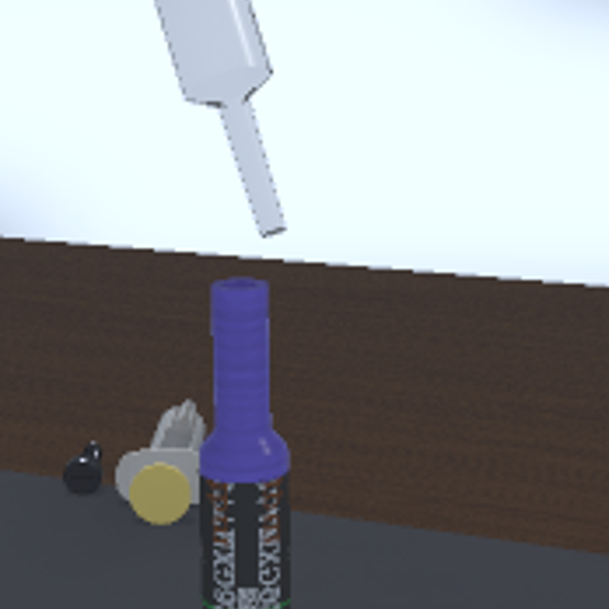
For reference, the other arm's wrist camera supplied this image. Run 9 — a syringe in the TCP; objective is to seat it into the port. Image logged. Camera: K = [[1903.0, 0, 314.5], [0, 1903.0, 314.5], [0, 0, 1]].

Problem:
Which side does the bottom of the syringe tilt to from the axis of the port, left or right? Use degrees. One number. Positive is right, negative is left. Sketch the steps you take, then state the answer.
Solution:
Bottom at x=273, y=232
30 mm back along its center line: x=219, y=55
If it were straight, that would be at x=270, y=39
The difference has a component of 51.6 px left
At about 6.42 px/mm, that's 51.6 / 6.42 = 8.0 mm
Its tail end leans asin(8.0 / 30) = 15° that way, so its bottom points right
Answer: 15

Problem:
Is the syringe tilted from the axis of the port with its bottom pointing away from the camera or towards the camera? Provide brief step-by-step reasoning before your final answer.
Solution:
If it were straight, the syringe would be seen about 79° from end-on
It's seen about 102° from end-on
Its tail end leans 102 - 79 = 23° away from the camera, so its bottom points towards the camera
Answer: towards

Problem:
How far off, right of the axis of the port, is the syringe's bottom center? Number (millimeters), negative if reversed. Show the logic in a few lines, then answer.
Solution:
Bottom at x=273, y=232, port at x=239, y=284
Gap along the axis ≈ 8.1 mm
Pushed straight in, it lands at x=274, y=282
Its miss has a component of 35.0 px right
Scale that way ≈ 6.37 px/mm
Offset = 35.0 / 6.37 = 5.5 mm
Answer: 5.5
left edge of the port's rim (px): x=221, y=284
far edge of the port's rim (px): x=239, y=280
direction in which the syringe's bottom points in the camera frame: [0.29, 0.94, -0.16]
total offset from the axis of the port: 5.5 mm
